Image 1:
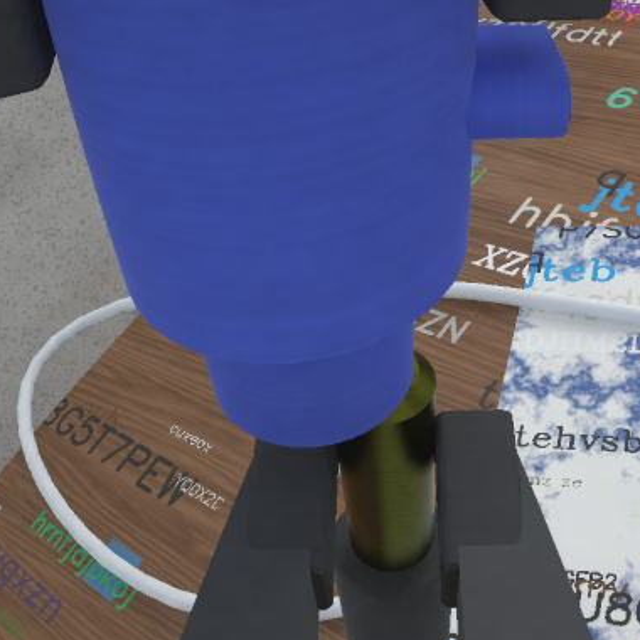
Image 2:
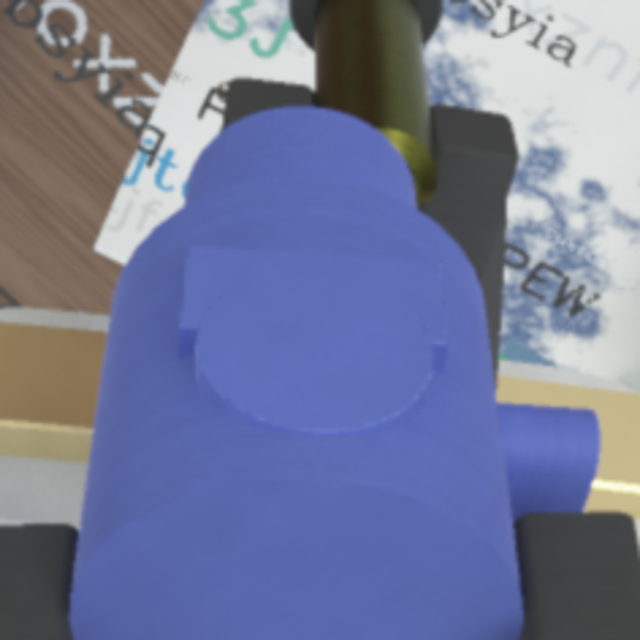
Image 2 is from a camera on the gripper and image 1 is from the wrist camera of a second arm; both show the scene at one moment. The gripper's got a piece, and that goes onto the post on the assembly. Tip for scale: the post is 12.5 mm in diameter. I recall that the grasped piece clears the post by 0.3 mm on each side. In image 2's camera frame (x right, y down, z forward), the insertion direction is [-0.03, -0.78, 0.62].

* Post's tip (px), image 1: [381, 370]
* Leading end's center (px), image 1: [312, 366]
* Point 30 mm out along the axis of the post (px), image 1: [369, 152]
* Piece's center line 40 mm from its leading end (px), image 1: [269, 42]
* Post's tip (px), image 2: [376, 190]
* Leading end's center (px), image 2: [299, 200]
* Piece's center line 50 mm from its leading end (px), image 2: [296, 607]
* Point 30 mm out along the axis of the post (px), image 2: [388, 398]
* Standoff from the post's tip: 2.1 mm
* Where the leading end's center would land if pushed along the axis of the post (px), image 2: [299, 188]
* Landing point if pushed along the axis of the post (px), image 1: [314, 379]

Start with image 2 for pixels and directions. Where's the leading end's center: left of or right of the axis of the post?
Left

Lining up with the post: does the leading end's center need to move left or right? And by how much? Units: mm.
Right, 7.7 mm
